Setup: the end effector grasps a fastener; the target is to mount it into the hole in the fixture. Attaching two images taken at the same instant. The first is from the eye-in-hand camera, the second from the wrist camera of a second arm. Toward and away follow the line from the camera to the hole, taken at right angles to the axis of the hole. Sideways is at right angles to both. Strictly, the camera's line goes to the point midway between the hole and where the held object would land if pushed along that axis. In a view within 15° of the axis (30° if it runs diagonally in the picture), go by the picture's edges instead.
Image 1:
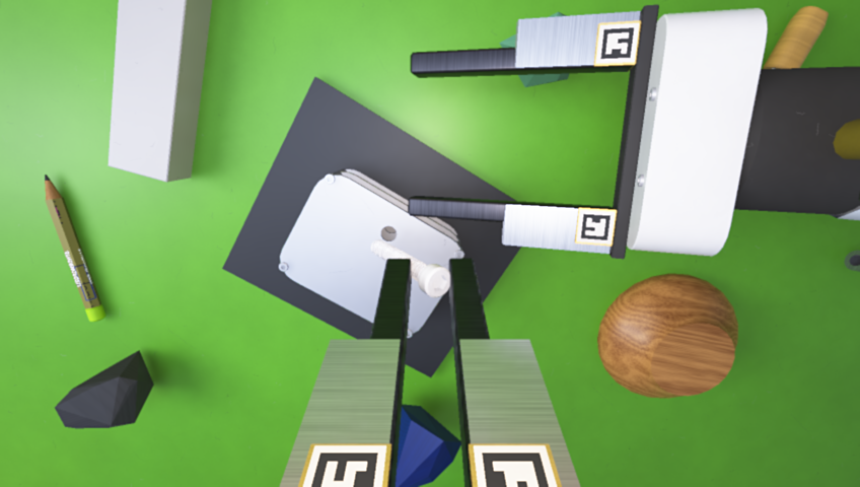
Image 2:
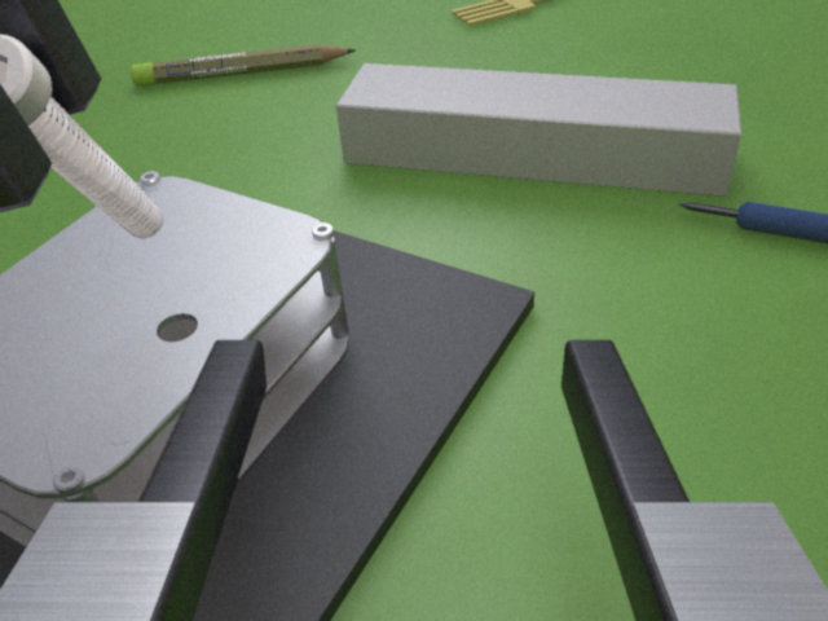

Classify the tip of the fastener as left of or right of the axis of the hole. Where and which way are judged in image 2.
right

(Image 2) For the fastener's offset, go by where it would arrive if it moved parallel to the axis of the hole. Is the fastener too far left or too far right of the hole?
right

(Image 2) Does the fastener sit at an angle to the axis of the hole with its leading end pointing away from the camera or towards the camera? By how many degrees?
away, 29.9°

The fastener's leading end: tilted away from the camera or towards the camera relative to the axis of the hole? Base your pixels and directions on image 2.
away

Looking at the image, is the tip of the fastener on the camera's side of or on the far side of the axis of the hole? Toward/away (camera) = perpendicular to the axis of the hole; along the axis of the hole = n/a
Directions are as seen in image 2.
far side

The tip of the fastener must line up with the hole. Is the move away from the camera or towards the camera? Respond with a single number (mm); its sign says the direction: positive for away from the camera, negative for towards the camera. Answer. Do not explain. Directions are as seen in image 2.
-2.3

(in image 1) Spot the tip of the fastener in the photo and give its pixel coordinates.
(377, 246)

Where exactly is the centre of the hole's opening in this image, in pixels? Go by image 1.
(388, 233)

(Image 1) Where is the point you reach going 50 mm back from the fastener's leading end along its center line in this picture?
(432, 279)

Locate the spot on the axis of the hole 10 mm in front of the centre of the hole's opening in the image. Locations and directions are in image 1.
(386, 238)

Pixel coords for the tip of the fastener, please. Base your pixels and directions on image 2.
(145, 221)

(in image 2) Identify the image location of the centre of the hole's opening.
(177, 327)

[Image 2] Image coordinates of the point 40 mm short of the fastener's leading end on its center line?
(41, 125)

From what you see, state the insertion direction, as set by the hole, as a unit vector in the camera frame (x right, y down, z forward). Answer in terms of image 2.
[0.06, 0.73, 0.68]

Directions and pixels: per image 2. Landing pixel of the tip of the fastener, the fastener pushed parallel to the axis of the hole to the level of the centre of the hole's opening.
(180, 319)

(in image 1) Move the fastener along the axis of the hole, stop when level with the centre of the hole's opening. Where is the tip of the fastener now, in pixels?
(384, 233)

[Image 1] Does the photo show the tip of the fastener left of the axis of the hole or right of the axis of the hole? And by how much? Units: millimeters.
left, 2.5 mm

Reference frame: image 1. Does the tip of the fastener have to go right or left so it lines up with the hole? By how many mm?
right, 2.5 mm
